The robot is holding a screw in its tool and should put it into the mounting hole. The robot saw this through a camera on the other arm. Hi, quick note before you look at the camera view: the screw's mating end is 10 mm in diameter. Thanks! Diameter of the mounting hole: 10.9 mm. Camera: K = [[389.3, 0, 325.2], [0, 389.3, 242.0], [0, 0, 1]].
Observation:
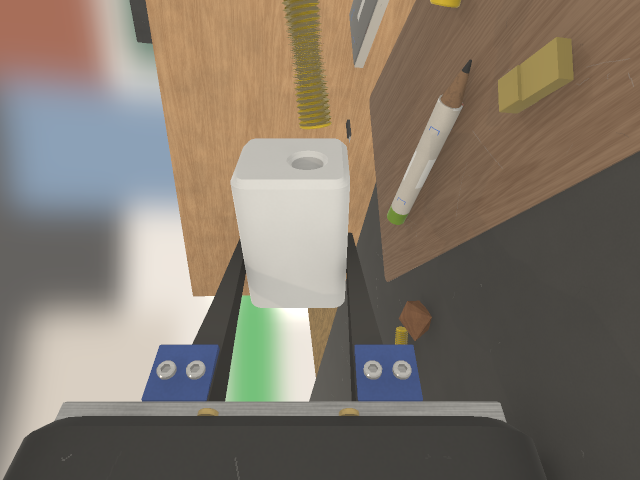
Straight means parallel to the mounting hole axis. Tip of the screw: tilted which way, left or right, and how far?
5.9° to the right
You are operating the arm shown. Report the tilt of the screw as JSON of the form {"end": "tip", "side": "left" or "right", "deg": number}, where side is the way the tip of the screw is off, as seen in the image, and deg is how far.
{"end": "tip", "side": "right", "deg": 5.9}
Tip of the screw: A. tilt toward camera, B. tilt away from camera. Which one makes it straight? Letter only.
B
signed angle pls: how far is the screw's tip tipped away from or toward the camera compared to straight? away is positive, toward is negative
-13.2°
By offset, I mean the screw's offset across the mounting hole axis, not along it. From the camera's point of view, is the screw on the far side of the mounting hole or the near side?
The near side
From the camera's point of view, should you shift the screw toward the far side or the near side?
The far side
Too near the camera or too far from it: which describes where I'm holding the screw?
Too near the camera.
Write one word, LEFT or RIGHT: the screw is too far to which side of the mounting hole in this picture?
RIGHT
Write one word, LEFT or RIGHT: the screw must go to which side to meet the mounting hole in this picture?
LEFT
